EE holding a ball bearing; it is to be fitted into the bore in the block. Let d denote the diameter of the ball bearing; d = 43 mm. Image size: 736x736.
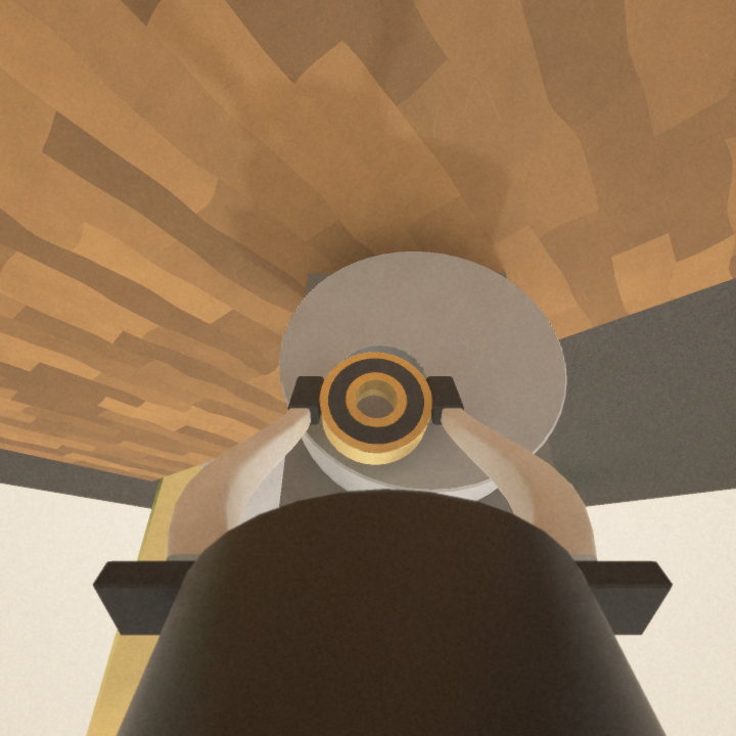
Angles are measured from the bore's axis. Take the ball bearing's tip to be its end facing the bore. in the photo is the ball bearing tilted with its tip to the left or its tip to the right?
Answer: left

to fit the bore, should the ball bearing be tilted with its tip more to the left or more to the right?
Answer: right

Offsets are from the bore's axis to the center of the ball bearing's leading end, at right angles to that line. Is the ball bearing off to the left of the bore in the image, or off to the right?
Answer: It's off to the left.

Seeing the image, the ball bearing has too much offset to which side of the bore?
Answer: The left

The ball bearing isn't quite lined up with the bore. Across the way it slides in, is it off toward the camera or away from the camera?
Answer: toward

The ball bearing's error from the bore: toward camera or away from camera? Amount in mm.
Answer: Toward camera, 20.6 mm.
